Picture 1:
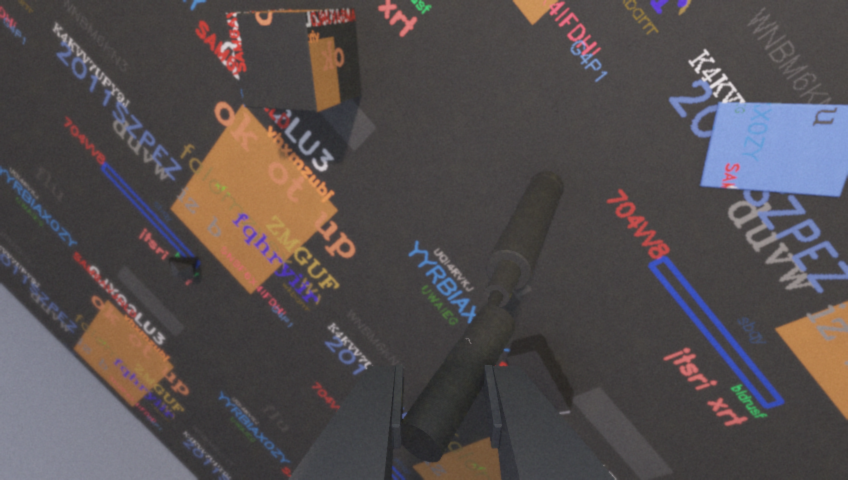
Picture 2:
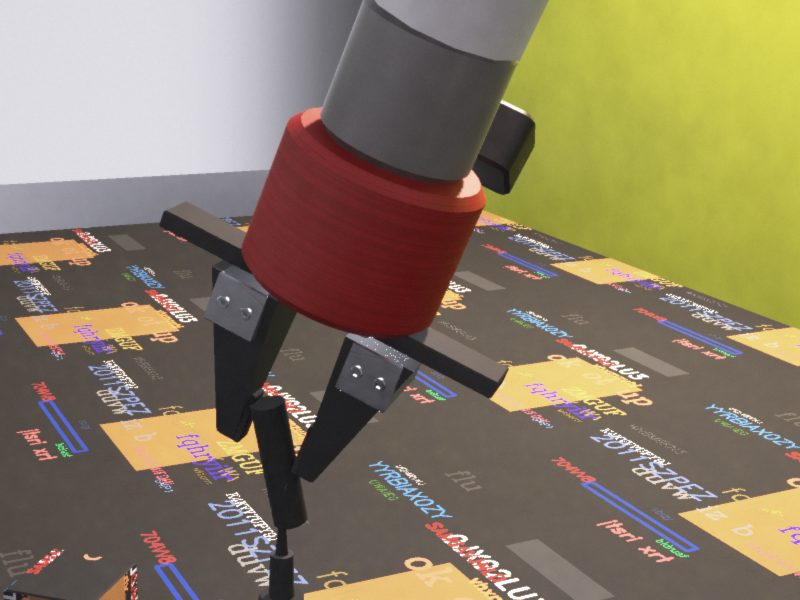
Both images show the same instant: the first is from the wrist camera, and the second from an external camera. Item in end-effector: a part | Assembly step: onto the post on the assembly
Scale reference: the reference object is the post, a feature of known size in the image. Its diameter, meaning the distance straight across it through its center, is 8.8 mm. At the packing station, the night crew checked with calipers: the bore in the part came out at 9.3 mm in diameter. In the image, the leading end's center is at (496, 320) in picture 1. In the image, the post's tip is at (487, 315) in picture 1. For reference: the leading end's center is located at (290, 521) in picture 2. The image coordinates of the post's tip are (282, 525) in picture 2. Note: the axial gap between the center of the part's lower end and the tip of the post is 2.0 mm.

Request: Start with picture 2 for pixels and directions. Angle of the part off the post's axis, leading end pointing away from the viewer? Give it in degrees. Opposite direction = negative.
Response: 3
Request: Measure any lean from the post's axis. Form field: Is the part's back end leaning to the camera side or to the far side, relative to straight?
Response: The back end leans 3° to the camera side.
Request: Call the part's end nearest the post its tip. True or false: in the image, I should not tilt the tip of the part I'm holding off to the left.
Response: False
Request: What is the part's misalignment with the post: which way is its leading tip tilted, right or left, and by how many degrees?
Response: Right, 11 degrees
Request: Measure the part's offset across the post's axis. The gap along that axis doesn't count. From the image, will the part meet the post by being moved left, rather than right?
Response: Yes
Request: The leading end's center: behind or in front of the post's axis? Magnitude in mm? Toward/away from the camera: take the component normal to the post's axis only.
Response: 1.0 mm in front
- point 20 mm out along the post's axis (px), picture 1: (467, 358)
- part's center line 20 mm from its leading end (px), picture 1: (465, 369)
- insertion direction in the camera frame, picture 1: [0.36, -0.43, 0.83]
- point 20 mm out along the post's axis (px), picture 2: (282, 470)
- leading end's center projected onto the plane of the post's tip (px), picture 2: (290, 526)
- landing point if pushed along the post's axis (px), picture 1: (498, 316)
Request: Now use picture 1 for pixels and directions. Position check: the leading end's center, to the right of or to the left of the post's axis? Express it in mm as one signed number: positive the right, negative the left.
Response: 2.9
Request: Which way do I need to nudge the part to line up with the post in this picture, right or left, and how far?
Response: Left, 2.9 mm
